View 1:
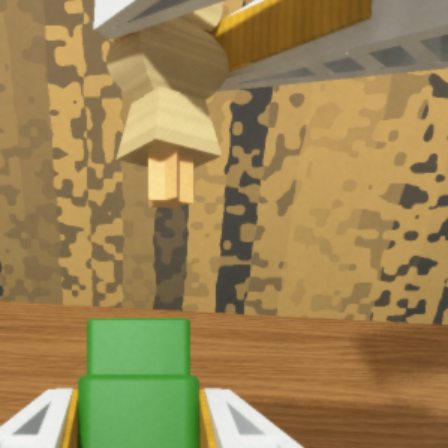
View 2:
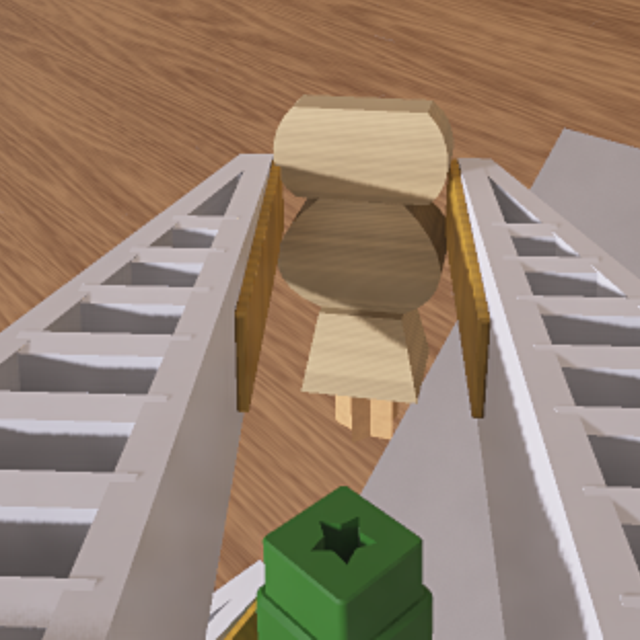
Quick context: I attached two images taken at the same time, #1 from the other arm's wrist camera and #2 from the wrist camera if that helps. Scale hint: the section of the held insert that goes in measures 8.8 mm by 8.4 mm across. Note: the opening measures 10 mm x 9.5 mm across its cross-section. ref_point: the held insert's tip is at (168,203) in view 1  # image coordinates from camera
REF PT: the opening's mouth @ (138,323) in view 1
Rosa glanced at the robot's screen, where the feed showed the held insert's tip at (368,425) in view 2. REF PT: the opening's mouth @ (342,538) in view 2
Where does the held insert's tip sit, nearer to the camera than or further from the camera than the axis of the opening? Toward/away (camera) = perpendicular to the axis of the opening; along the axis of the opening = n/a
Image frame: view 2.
Nearer

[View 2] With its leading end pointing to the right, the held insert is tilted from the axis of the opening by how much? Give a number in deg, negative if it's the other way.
0

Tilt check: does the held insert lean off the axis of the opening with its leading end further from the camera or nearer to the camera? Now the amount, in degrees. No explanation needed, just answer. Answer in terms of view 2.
0 deg
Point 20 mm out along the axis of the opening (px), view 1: (138,217)
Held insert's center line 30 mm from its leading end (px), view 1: (168,49)
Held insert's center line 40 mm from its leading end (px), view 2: (364,156)
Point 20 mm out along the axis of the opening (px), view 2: (339,424)
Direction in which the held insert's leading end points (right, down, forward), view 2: [0.02, 0.96, 0.29]
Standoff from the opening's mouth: 22.7 mm
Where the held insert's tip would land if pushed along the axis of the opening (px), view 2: (370,558)
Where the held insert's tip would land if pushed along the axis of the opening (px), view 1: (169,324)
